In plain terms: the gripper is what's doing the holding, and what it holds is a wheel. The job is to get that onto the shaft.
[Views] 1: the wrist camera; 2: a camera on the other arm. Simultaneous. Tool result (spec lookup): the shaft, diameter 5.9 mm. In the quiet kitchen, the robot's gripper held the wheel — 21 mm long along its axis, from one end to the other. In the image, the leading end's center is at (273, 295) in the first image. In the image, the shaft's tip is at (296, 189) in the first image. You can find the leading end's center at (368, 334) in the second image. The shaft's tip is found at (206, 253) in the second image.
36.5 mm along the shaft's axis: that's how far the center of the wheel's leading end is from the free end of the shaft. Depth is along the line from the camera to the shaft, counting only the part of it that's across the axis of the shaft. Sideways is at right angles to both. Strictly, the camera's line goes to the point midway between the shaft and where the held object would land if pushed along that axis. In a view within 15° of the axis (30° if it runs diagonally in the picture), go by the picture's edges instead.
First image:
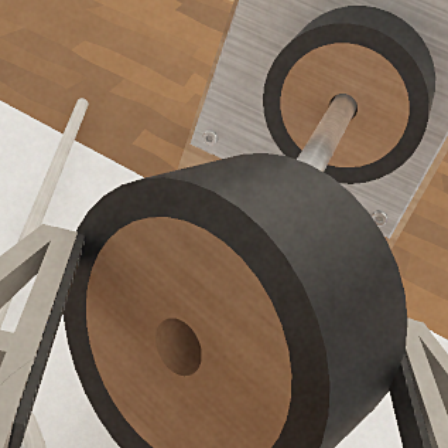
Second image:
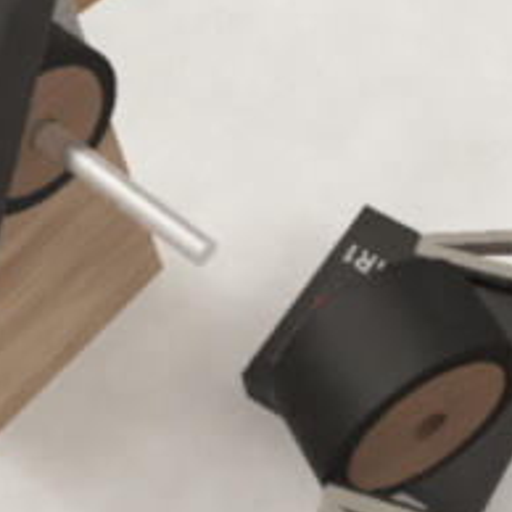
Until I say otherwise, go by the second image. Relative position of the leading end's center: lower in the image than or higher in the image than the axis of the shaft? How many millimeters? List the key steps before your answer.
Leading end at (368, 334), shaft at (206, 253)
Gap along the axis ≈ 36.5 mm
Pushed straight on, it lands at (221, 228)
Its miss has a component of 29.5 px toward the top of the picture
Scale that way ≈ 5.36 px/mm
Offset = 29.5 / 5.36 = 5.5 mm
Final answer: Higher, 5.5 mm
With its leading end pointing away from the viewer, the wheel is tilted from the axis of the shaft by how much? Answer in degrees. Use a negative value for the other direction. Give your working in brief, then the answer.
If it were straight, the wheel would be seen about 73° from end-on
It's seen about 63° from end-on
Its back end leans 73 - 63 = 10° toward the viewer, so its leading end points away from the viewer
Final answer: 10
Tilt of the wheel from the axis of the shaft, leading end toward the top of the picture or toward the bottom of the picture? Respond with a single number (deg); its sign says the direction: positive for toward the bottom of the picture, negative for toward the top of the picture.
-18
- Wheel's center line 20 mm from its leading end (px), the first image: (182, 344)
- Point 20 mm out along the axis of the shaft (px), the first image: (267, 241)
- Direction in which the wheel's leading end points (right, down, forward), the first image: [0.58, -0.20, 0.79]
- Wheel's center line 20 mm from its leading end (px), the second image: (426, 423)
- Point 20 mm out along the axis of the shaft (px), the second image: (284, 311)
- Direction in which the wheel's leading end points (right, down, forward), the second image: [-0.54, -0.60, 0.60]
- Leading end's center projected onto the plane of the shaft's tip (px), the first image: (326, 186)
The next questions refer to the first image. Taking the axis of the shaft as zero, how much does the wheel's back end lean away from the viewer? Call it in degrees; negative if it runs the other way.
-4
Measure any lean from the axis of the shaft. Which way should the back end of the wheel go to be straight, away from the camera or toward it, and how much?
Away from the camera, 4 degrees.
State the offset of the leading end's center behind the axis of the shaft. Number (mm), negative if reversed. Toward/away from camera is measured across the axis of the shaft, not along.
-3.3
